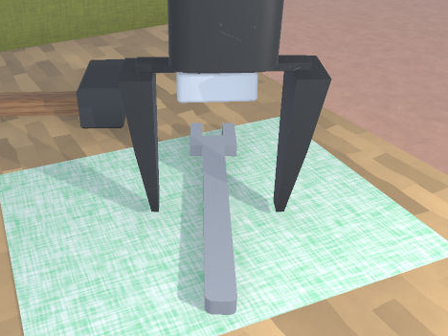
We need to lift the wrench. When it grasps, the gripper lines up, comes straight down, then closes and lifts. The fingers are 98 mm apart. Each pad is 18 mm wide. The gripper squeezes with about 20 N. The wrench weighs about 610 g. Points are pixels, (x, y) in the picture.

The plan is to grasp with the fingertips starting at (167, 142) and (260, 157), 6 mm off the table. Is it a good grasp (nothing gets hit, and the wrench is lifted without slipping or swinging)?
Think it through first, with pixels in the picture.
Way in: clear.
The fingers overlap it by 6 mm from their tips.
Width at the pads: 50 mm
Once gripped, the pads press on it about 10° from head-on.
Weight: about 610 g
Center of mass: (215, 188), 70 mm horizontally from the middle of where it's gripped
That's more twist than the pads can resist.
Answer: No.
